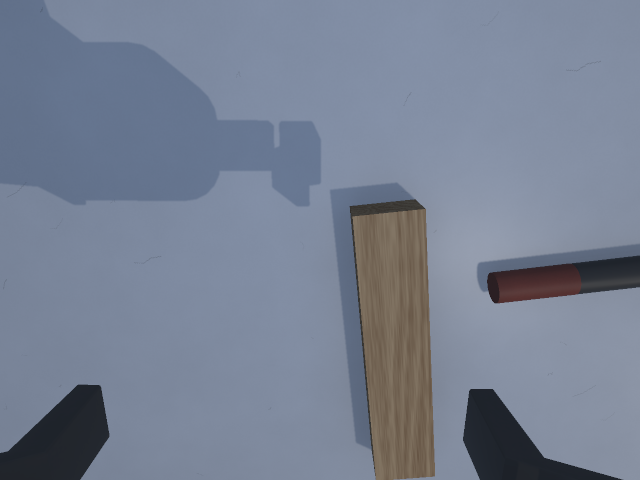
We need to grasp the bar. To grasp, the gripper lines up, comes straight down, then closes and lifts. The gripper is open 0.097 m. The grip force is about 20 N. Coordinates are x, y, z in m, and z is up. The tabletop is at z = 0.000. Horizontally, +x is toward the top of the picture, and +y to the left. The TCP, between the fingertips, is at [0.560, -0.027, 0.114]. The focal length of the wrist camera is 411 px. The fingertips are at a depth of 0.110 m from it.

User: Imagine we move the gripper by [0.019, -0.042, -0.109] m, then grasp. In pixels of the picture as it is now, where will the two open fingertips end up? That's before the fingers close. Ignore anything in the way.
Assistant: [290, 233] and [481, 234]

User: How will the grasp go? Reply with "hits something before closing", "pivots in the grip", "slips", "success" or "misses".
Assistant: success
